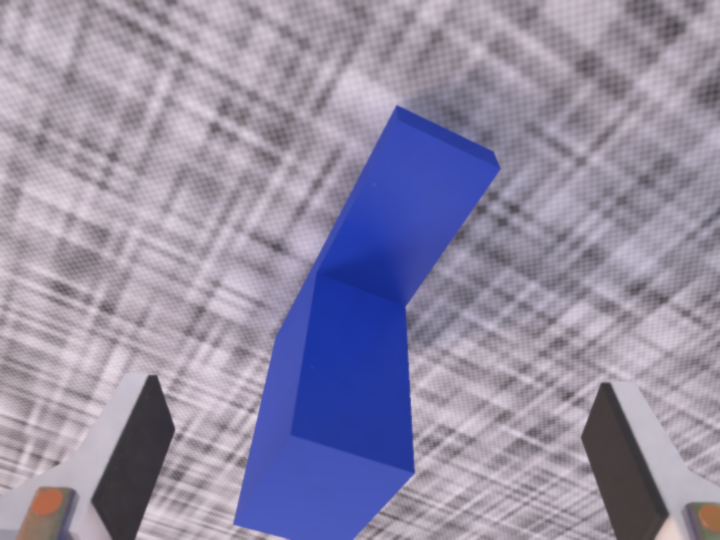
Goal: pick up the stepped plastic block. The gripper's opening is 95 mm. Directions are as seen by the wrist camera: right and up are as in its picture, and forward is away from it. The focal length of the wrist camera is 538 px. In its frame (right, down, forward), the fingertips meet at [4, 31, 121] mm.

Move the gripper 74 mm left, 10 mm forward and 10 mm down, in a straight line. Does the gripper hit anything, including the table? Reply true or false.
true

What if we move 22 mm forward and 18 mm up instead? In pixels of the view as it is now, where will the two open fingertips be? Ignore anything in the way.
[196, 316] and [554, 321]

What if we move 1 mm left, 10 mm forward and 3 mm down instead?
[177, 407] and [568, 414]

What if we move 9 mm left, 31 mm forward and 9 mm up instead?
[173, 345] and [508, 350]
